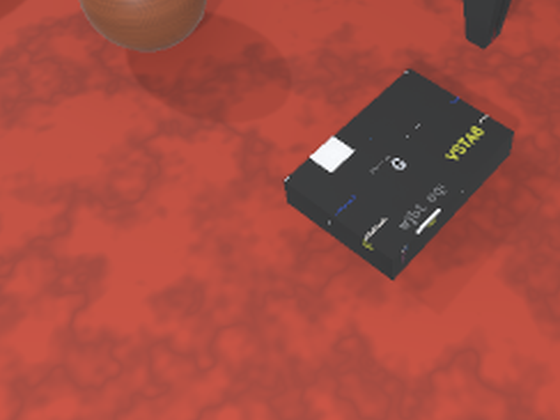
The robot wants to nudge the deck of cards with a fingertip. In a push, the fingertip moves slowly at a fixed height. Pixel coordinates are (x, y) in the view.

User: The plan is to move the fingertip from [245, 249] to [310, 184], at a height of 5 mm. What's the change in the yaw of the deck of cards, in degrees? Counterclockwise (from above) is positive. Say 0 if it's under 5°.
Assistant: -10
